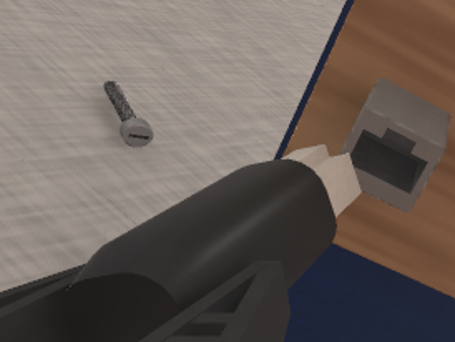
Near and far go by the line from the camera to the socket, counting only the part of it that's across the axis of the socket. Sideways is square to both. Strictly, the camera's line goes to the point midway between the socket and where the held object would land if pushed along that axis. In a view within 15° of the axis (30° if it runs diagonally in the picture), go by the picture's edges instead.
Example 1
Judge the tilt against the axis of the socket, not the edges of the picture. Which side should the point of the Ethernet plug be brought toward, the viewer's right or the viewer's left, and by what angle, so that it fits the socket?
The viewer's left, 10.1°
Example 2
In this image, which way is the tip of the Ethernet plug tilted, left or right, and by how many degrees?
Right, 10.1 degrees
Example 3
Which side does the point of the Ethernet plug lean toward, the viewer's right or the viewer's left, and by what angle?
The viewer's right, 10.1°
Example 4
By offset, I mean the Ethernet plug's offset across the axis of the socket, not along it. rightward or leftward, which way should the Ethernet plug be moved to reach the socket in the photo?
rightward
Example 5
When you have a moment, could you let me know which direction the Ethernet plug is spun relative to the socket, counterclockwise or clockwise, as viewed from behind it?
Counterclockwise
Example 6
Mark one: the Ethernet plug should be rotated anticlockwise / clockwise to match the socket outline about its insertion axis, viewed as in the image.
clockwise
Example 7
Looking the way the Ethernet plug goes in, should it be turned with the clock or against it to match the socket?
With it
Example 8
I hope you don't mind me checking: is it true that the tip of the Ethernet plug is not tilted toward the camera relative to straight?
Yes
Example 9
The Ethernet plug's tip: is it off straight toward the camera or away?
Away, by 1.8°.
